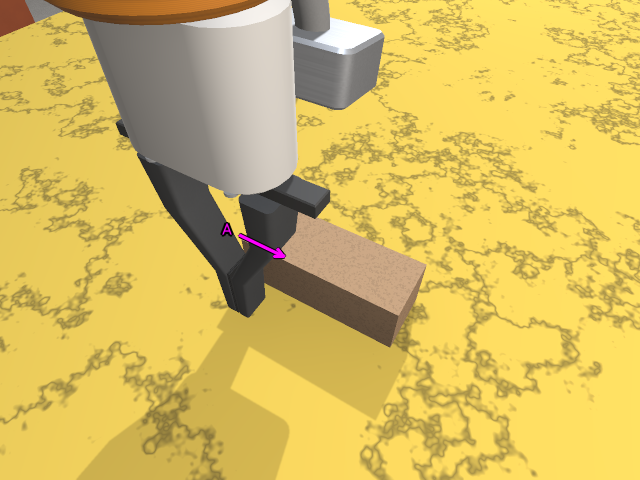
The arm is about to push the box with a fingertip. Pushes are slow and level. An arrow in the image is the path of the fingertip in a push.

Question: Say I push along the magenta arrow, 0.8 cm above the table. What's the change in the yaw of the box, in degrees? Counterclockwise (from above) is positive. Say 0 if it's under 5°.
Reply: 0
